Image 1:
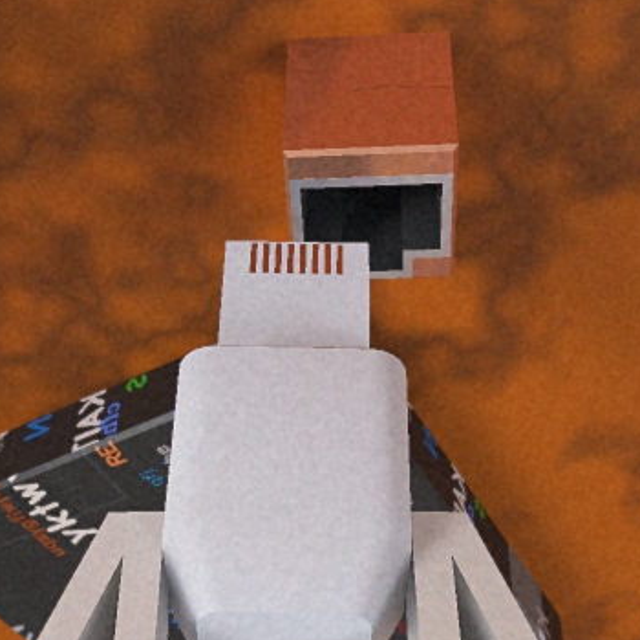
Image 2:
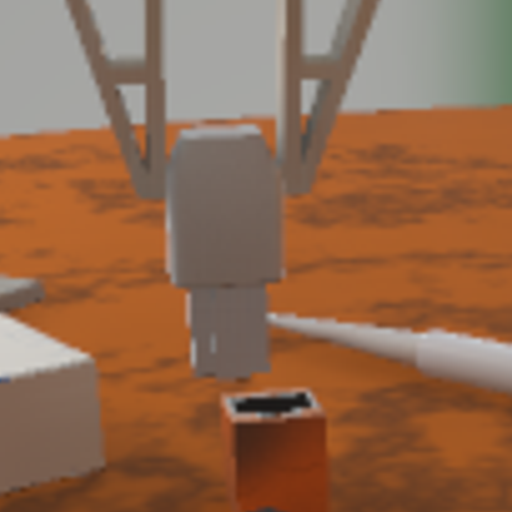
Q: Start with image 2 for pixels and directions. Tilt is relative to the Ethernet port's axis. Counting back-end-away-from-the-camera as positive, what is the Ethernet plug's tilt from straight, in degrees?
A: -2 degrees

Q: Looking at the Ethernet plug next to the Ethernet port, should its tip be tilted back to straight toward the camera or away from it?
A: Its tip should be tilted back toward the camera.

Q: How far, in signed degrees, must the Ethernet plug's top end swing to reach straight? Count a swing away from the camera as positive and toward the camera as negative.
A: +2°

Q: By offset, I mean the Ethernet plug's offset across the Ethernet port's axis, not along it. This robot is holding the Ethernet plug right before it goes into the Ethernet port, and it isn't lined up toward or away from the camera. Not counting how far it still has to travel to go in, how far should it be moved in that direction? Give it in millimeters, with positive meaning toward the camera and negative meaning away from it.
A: -1.1 mm

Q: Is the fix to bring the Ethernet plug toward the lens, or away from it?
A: Away from the lens, 1.1 mm.

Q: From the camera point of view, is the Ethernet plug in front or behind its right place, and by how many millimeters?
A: In front, 1.1 mm

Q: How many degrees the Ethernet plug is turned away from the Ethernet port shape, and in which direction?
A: 4° clockwise

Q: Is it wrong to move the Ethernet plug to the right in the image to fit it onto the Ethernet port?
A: No

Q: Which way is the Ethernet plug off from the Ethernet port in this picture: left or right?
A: left

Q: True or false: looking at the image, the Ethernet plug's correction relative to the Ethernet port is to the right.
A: True
